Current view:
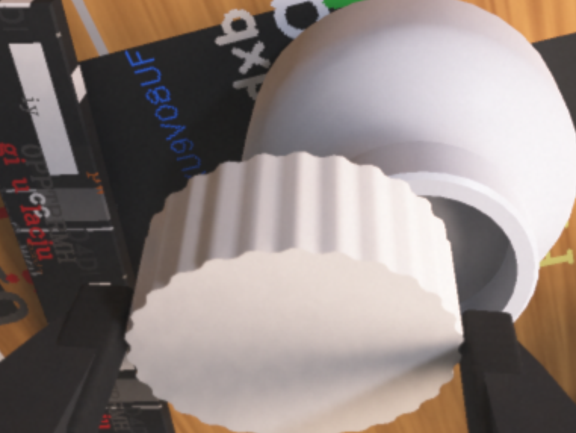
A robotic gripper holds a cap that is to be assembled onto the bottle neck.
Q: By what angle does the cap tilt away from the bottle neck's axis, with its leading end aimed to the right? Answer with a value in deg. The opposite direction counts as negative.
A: -2
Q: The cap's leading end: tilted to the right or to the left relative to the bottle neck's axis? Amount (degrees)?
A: 2 degrees left
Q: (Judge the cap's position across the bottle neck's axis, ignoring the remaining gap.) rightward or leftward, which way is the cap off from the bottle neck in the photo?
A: leftward
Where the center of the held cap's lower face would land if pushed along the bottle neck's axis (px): (303,235)
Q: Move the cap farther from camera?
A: Yes
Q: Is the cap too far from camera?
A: No
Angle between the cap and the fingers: 12 degrees
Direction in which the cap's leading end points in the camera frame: [-0.05, -0.74, 0.67]
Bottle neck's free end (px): (417,278)
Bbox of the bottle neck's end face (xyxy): [301, 179, 534, 361]
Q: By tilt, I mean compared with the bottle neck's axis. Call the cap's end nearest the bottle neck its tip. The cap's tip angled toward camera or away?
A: toward
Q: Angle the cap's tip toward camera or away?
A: away
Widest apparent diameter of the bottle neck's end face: 234 px
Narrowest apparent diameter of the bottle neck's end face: 181 px
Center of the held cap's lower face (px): (300,265)
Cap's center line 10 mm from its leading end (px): (299,309)
